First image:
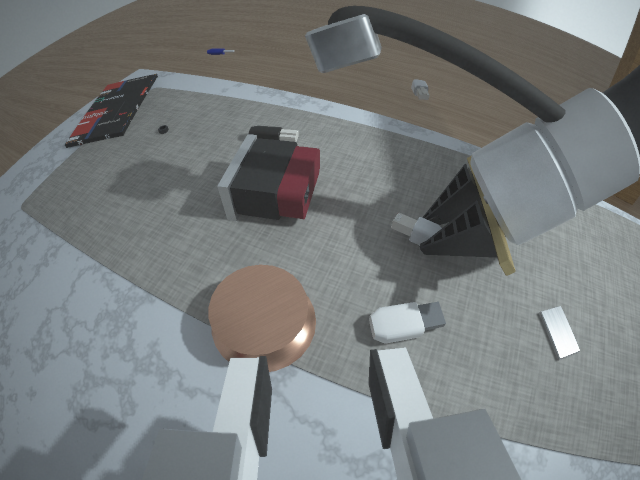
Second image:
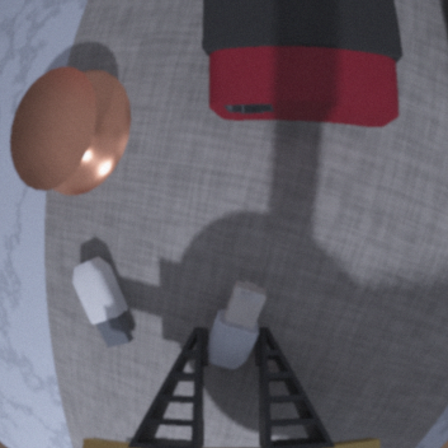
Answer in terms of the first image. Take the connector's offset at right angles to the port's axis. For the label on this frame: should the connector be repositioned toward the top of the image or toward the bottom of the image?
Top

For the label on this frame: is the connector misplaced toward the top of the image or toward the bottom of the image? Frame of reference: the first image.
Bottom

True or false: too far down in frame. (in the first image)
True

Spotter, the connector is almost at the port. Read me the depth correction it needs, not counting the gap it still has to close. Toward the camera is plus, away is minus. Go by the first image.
+8.8 mm

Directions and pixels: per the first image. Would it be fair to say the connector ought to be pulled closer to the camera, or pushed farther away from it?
pulled

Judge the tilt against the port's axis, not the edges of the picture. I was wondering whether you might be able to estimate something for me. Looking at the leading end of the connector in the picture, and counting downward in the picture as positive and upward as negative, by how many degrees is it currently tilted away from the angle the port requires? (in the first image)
-14°

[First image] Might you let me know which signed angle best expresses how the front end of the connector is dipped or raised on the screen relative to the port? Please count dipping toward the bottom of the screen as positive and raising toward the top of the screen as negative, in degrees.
-14°

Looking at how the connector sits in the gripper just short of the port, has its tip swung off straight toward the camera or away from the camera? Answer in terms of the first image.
Its tip has swung 13° away from the camera.

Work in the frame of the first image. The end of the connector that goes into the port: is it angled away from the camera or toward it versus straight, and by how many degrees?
Away from the camera, 13°

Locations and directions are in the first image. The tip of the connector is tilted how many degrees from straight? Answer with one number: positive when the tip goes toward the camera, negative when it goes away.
-13°
